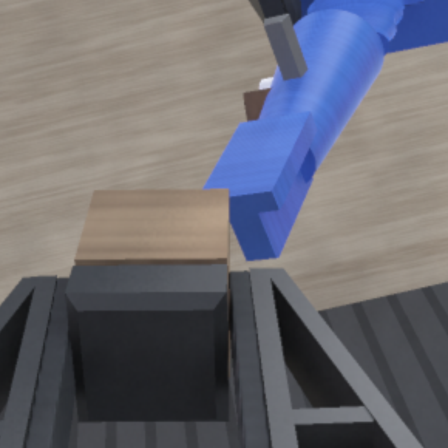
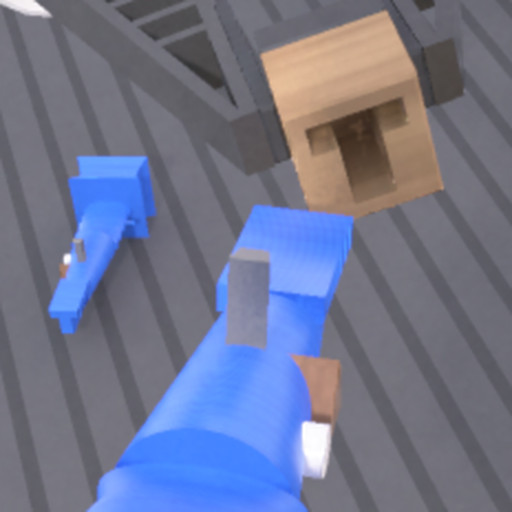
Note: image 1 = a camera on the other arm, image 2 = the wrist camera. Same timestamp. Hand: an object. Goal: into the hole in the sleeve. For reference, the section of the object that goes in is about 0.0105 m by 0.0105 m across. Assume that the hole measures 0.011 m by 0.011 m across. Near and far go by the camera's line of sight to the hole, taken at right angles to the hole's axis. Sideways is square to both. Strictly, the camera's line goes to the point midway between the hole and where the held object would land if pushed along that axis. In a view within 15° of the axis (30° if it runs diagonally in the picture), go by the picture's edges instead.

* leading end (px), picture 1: [248, 228]
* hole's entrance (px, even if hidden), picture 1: [164, 247]
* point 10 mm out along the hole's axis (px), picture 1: [169, 208]
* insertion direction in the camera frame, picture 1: [-0.02, 0.48, -0.88]
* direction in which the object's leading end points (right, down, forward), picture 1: [-0.31, 0.60, -0.73]
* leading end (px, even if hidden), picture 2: [301, 253]
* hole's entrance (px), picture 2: [364, 156]
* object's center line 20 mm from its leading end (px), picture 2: [265, 345]
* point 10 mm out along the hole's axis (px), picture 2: [382, 201]
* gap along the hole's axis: 10.0 mm
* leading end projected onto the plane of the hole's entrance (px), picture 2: [287, 206]
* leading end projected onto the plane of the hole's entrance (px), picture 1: [248, 268]

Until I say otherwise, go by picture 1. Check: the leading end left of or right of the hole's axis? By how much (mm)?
9.9 mm right

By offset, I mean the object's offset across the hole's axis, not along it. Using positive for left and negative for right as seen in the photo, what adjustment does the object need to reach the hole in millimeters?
+9.9 mm

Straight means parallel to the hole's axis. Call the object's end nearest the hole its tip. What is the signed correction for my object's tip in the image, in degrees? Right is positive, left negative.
16°

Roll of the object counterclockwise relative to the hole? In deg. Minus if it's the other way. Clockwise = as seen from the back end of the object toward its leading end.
-19

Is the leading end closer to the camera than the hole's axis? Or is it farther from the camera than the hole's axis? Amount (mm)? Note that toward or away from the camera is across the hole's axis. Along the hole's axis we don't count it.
2.2 mm farther

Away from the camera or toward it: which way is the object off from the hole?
away

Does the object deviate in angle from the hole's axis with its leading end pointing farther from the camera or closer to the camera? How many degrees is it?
12° farther

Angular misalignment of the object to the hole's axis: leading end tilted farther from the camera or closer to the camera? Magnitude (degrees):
12° farther

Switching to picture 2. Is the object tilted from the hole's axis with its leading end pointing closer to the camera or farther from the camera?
farther
